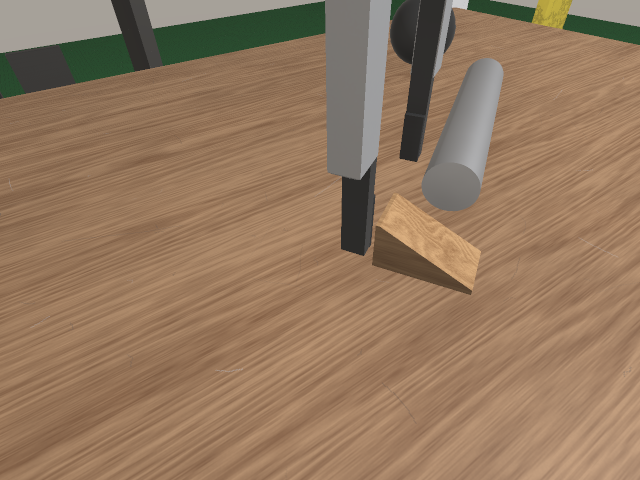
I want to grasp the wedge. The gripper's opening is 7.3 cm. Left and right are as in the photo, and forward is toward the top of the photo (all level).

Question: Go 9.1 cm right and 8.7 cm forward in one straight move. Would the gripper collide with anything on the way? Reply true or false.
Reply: true
